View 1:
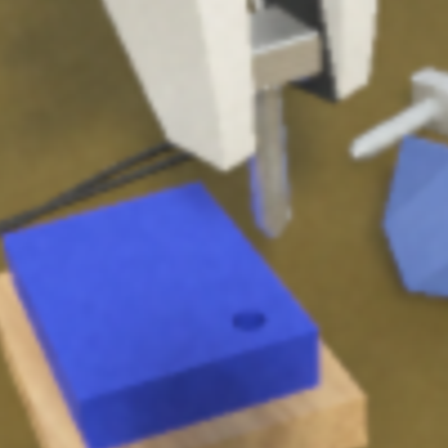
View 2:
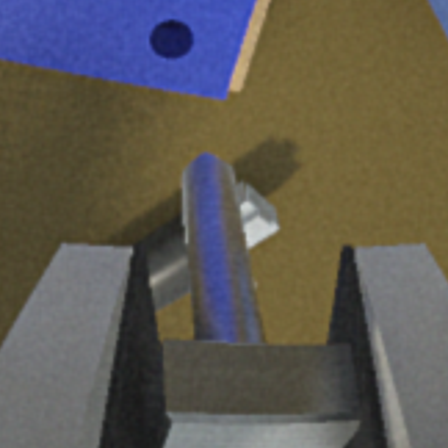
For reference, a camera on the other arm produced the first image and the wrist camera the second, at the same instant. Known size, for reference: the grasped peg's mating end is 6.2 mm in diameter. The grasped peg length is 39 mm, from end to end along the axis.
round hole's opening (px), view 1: (248, 320)
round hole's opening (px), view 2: (171, 39)
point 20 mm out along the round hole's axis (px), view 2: (178, 119)
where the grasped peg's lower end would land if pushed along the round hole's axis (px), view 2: (193, 72)
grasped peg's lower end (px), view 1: (274, 235)
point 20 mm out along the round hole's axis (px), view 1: (241, 232)
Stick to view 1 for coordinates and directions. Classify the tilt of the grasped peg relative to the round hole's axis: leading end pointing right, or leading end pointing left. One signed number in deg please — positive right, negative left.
+1
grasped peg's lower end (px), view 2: (205, 159)
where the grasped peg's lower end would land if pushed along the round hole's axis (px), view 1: (280, 327)
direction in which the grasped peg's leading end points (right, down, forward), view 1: [0.18, 0.83, 0.52]
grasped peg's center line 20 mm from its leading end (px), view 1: (265, 136)
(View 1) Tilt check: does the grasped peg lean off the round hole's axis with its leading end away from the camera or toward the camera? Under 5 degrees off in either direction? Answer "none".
none
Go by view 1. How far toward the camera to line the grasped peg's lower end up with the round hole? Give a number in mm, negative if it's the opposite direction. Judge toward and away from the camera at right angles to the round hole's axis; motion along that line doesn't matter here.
-3
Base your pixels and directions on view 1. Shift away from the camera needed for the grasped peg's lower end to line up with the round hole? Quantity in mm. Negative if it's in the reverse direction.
+3
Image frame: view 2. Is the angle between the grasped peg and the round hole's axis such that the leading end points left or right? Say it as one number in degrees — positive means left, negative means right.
-1
